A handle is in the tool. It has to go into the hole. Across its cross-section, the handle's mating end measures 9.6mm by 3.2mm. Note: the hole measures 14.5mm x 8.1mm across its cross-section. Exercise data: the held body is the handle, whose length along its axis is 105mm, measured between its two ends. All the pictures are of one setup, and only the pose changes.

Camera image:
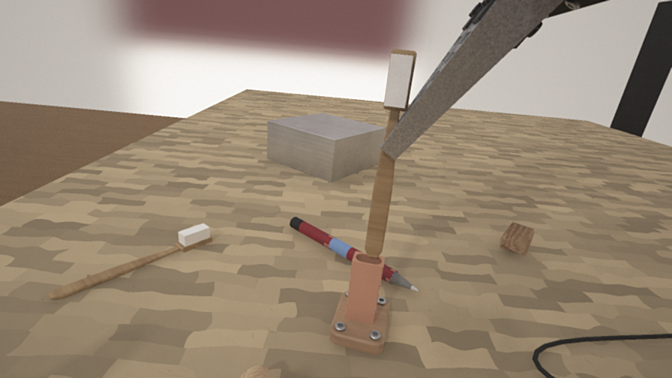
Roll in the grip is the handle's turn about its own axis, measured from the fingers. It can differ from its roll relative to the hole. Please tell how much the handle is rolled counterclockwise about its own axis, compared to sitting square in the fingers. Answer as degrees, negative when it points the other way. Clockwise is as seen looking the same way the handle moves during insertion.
0.0

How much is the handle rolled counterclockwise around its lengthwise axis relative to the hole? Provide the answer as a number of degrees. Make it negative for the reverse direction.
0.0

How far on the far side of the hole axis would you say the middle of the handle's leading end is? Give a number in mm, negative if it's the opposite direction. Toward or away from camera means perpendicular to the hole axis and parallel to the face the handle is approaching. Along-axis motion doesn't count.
-0.3

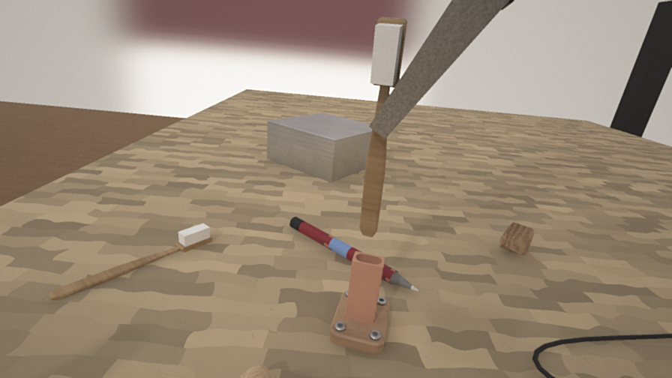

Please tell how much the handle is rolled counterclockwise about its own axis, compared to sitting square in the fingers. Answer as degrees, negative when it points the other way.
0.0

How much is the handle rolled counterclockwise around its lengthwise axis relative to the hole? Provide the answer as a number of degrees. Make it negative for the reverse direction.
-2.3

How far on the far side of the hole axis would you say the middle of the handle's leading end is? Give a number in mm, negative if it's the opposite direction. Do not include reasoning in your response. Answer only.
0.2

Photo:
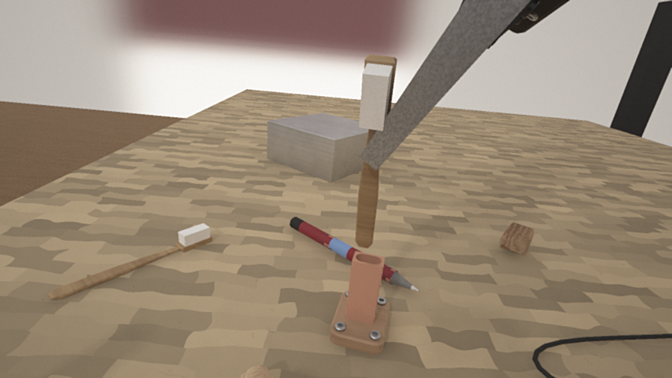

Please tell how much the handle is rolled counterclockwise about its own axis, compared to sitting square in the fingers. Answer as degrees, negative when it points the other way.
0.1

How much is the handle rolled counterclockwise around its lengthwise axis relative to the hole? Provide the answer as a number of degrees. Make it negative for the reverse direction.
0.0

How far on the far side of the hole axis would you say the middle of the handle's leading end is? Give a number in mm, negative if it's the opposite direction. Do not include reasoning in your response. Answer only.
2.7

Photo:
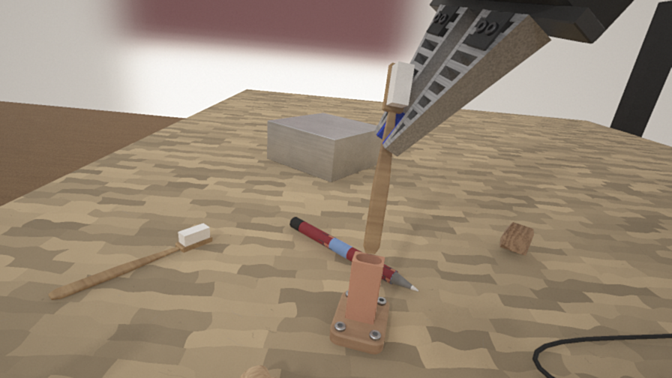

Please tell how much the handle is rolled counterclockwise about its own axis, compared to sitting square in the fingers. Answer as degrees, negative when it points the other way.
-2.3

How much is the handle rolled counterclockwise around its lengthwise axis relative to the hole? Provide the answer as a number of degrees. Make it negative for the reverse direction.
22.0

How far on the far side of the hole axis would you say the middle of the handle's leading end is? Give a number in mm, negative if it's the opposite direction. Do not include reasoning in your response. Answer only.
5.0

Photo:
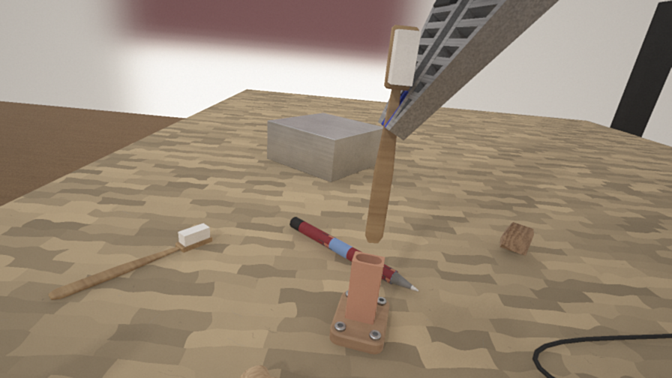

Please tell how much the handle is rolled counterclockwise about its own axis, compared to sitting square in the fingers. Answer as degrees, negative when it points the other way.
-10.5

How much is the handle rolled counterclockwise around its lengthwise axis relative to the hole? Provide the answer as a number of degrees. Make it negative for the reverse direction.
13.5

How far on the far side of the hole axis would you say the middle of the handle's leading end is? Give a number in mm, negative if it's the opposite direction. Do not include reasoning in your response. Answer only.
-1.4

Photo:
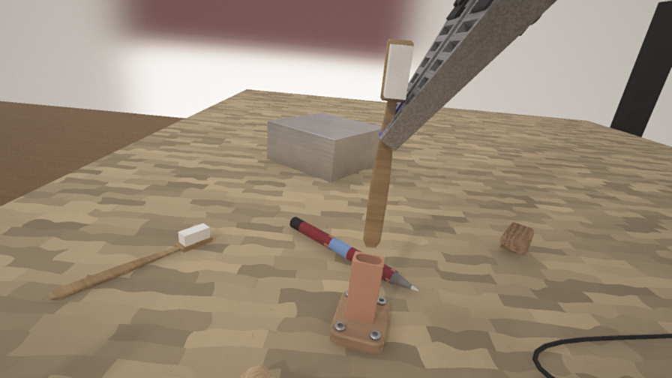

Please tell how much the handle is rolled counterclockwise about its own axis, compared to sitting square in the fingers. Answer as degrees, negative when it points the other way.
0.0

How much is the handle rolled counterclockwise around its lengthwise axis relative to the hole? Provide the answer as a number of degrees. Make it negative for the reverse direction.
10.1

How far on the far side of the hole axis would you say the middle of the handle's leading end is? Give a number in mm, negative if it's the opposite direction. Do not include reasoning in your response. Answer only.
2.8

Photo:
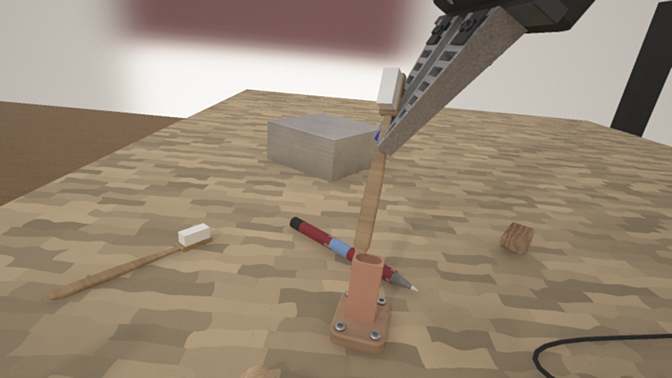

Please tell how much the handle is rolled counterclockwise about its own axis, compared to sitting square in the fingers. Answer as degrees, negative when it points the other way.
-31.4

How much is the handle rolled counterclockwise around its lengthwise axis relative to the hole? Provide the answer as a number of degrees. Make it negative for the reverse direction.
-15.5

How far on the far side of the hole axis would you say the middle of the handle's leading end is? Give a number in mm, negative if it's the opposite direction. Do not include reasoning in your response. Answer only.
0.5

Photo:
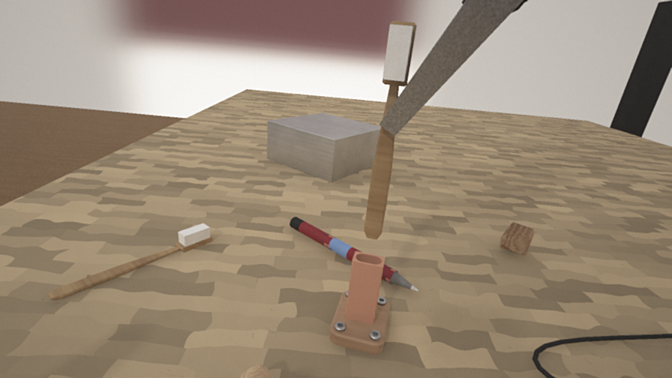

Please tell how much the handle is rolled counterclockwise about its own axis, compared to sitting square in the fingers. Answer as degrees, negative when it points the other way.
0.0

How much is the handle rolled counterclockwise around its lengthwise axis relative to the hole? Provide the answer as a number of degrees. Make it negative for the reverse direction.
0.0

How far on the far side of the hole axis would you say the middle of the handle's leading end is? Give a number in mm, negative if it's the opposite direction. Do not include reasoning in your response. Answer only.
0.0
